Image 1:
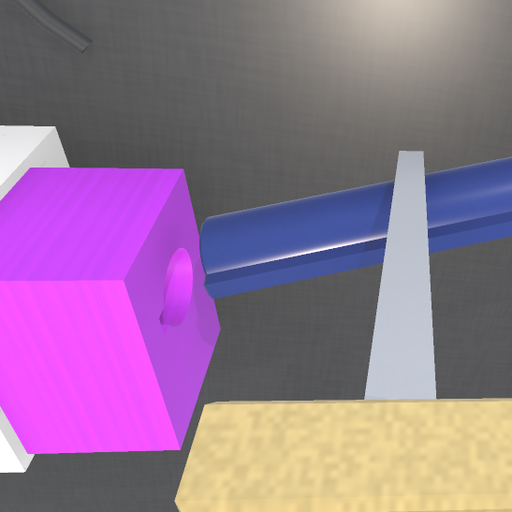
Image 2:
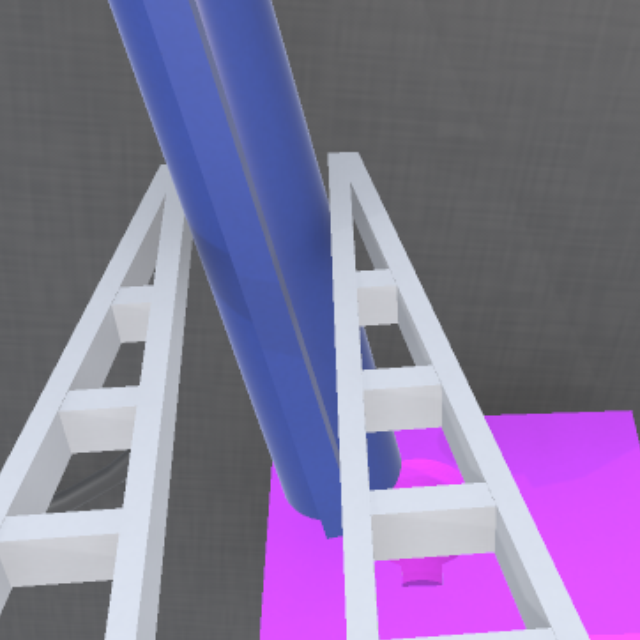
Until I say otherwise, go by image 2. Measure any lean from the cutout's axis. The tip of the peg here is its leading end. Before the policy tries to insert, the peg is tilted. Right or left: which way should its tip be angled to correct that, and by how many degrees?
Left, 10 degrees

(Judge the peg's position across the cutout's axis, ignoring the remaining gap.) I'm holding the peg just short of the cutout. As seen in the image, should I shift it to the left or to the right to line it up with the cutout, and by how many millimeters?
To the right, 10.7 mm

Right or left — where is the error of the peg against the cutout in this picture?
Left

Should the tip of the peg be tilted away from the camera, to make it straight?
Yes

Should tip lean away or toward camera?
away

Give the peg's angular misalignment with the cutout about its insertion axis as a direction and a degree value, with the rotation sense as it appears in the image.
anticlockwise 3 deg
